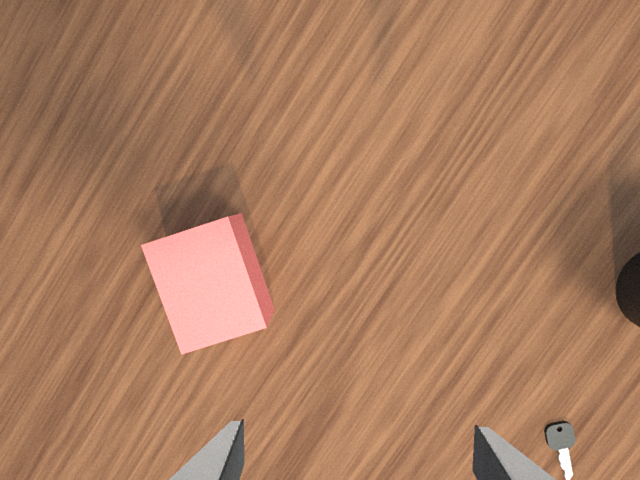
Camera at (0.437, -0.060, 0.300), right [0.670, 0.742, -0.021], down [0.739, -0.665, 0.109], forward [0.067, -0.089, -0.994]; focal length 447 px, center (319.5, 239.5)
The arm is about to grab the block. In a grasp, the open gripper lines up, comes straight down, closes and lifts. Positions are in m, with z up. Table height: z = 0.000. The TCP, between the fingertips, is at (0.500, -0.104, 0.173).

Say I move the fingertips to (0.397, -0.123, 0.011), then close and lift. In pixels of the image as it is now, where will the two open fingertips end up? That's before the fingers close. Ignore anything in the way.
(162, 209) and (268, 211)

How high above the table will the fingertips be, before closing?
0.011 m

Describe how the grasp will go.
It slips out as the fingers close.
